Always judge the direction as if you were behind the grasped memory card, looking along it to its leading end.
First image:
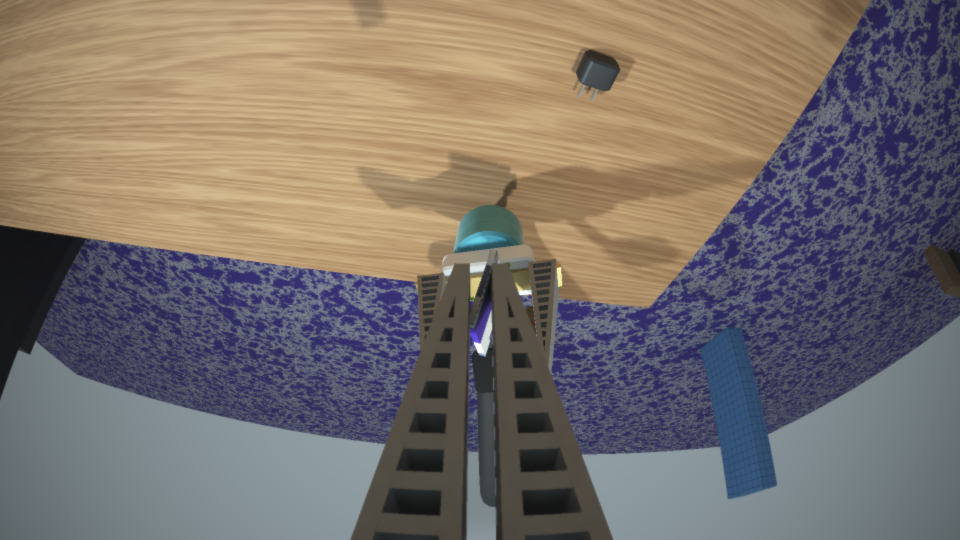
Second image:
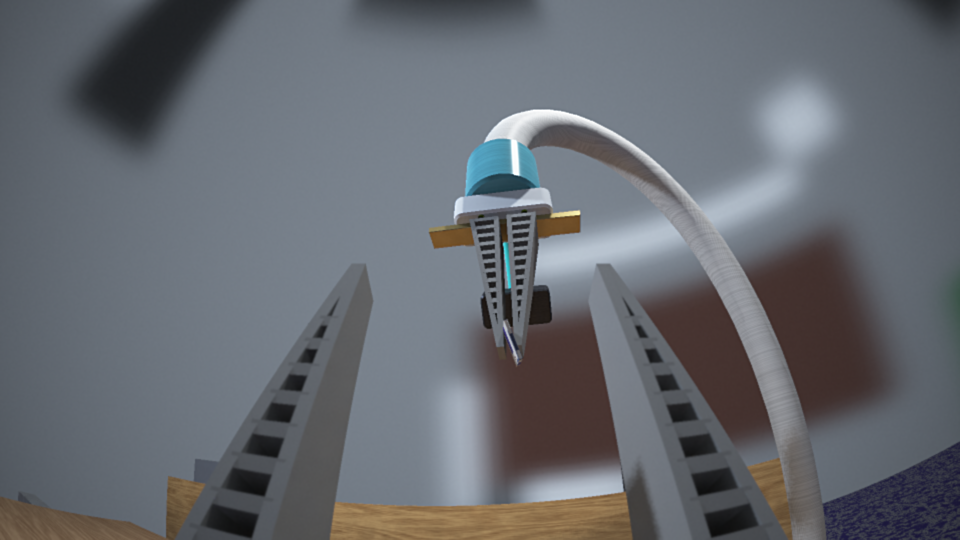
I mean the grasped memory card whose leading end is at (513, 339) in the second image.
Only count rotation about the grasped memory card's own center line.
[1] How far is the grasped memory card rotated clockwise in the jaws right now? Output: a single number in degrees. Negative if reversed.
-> 17
